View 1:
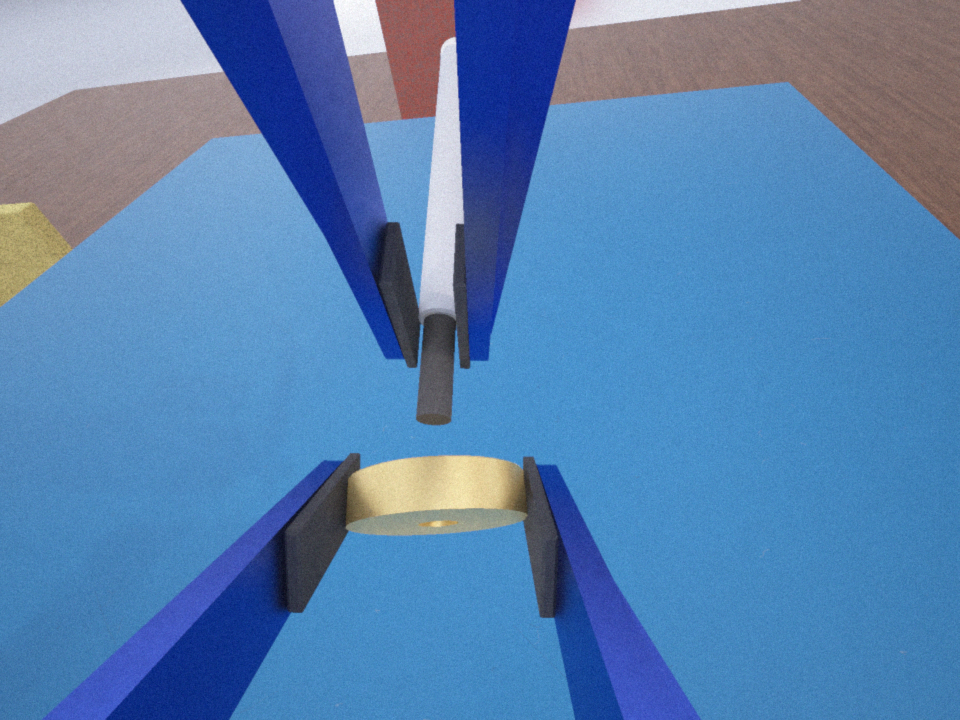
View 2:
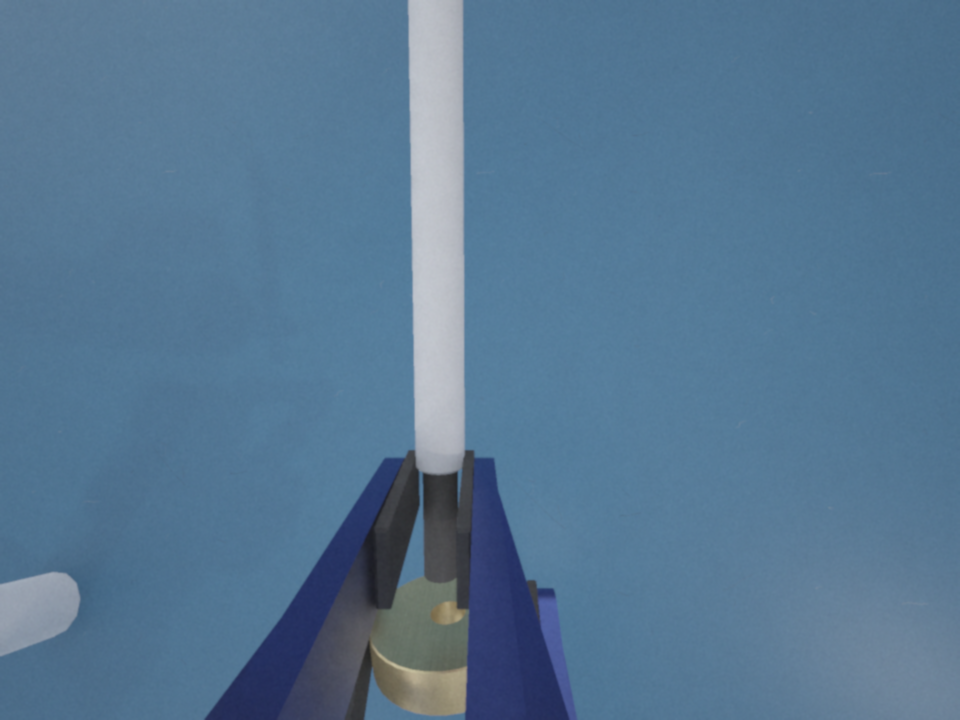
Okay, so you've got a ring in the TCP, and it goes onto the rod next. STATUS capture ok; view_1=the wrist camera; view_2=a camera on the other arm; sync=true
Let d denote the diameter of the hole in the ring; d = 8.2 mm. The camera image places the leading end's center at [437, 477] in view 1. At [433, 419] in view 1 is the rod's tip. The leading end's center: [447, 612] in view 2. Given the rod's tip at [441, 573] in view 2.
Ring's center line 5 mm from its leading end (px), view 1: [437, 502]
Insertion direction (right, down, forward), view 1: [0.02, -0.90, 0.44]
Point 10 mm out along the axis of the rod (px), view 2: [441, 615]
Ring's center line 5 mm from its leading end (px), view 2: [450, 632]
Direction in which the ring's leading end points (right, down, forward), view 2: [-0.09, -0.99, -0.12]
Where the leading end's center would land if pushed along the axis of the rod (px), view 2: [447, 565]
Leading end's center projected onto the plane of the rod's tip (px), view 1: [440, 424]
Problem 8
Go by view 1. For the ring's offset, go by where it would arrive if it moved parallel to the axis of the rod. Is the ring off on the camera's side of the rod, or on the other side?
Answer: the other side
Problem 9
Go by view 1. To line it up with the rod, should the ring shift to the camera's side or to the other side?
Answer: the camera's side
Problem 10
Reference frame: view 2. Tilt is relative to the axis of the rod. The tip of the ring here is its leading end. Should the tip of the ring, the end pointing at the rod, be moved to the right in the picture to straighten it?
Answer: Yes
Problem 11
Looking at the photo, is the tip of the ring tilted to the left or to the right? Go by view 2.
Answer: To the left.
